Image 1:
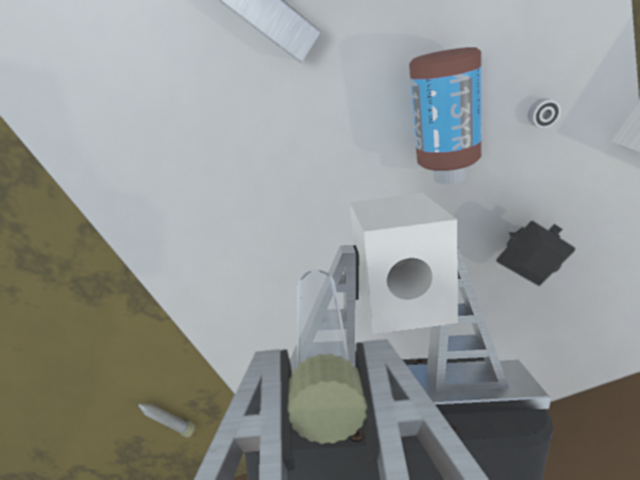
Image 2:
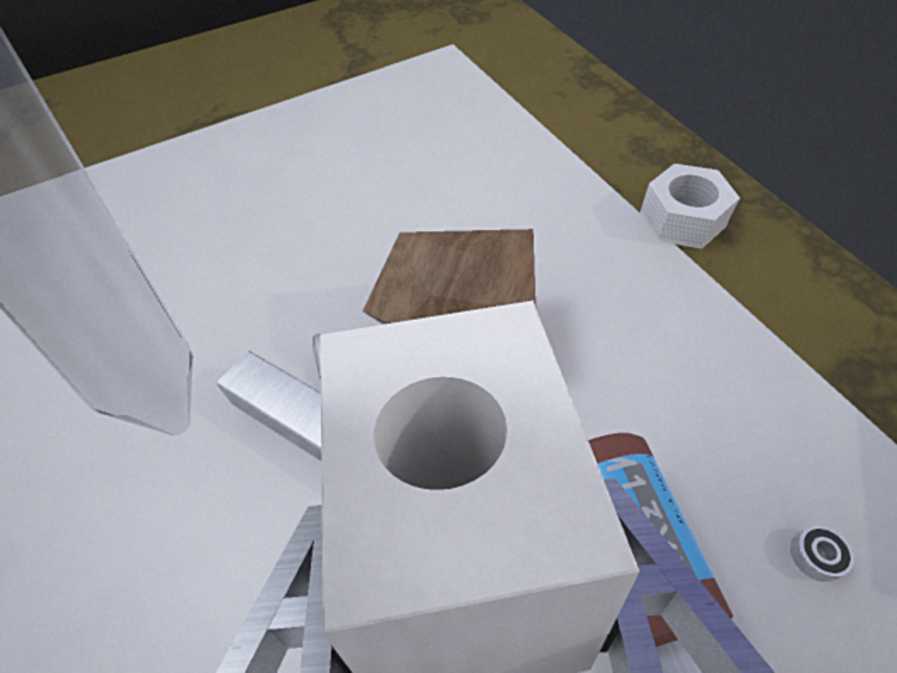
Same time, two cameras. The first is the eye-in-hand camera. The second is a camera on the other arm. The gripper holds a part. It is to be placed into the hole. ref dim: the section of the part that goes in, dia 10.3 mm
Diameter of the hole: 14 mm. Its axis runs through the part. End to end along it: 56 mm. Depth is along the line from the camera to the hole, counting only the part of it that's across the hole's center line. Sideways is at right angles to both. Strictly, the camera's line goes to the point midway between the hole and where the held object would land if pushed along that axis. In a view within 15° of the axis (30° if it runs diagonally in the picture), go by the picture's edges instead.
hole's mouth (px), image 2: (440, 428)
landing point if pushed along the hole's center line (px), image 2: (178, 426)
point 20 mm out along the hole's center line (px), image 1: (430, 312)
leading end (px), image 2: (178, 425)
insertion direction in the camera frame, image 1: [-0.05, -0.33, 0.94]

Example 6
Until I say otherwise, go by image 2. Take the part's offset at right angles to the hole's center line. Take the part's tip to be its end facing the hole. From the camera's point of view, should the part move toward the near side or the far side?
Toward the near side.

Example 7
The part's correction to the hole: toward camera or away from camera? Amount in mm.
Toward camera, 14.8 mm.
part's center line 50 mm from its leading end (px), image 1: (325, 389)

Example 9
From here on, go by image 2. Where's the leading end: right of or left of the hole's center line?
left

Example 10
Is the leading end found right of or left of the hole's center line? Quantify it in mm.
left, 24.4 mm
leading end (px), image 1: (315, 273)
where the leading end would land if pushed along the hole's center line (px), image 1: (315, 272)
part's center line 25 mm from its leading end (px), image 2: (42, 239)
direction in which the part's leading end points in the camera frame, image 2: [0.06, 0.68, 0.73]
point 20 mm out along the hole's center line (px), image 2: (421, 286)
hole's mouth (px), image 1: (409, 279)

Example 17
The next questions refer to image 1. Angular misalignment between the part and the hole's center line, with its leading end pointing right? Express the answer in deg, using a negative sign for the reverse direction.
0

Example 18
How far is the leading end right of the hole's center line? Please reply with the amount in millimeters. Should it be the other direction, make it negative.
-25.8
